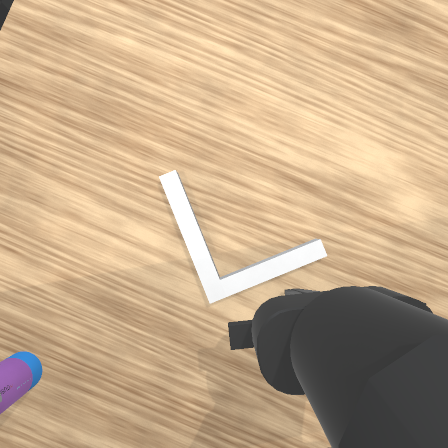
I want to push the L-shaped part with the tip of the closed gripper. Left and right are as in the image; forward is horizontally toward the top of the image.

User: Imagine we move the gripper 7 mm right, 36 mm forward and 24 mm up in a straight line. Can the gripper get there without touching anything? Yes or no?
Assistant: Yes
